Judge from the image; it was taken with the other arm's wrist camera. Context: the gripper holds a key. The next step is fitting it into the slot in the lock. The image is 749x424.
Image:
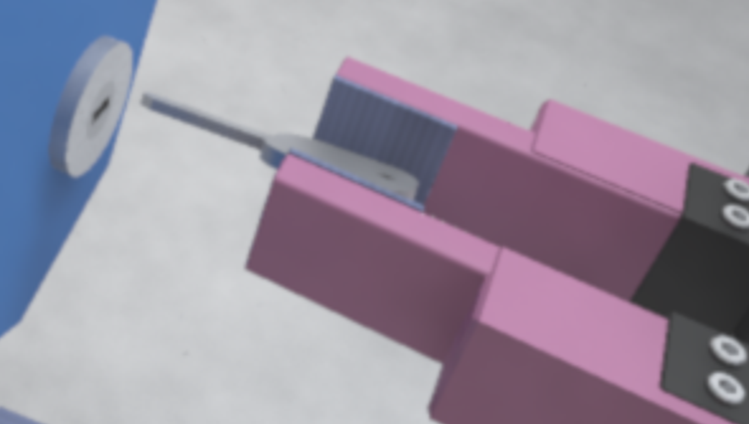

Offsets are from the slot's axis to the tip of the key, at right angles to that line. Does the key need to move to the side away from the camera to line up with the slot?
Yes
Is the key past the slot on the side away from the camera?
No
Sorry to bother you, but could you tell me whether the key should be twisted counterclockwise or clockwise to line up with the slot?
Counterclockwise
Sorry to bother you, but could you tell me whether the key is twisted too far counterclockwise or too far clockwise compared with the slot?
Clockwise
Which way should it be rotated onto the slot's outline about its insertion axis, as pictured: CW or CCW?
CCW
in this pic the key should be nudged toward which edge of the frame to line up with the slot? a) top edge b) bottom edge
b
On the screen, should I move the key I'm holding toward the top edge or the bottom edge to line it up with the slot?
bottom
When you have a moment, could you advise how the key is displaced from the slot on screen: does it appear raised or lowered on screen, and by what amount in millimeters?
Raised, 5 mm
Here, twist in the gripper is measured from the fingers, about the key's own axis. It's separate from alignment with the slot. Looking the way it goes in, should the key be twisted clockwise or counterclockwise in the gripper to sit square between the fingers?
It should be twisted counterclockwise in the gripper.
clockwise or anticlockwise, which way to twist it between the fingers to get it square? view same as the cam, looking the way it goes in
anticlockwise
